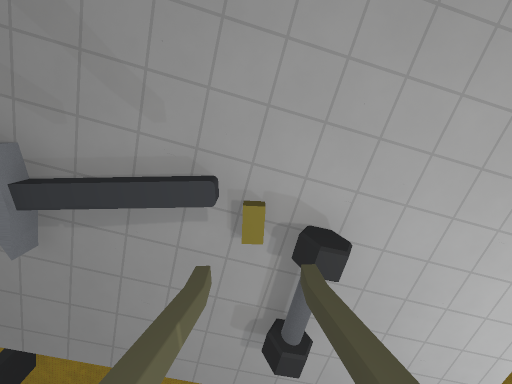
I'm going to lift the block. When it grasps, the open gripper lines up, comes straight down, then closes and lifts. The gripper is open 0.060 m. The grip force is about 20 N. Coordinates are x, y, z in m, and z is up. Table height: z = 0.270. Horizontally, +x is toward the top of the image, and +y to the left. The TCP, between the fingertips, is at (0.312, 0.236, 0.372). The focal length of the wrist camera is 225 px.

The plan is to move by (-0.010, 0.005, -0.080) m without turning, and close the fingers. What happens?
The fingers miss it, and close on air.

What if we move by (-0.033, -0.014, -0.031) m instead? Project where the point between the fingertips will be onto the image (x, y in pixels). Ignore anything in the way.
(272, 283)

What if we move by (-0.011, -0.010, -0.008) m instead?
(269, 279)

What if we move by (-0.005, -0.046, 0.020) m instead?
(334, 303)

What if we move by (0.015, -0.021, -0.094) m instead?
(275, 204)

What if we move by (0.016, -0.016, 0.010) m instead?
(281, 262)

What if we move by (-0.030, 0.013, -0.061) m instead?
(241, 259)

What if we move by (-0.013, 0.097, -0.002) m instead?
(115, 289)

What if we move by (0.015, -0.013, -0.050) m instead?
(270, 222)
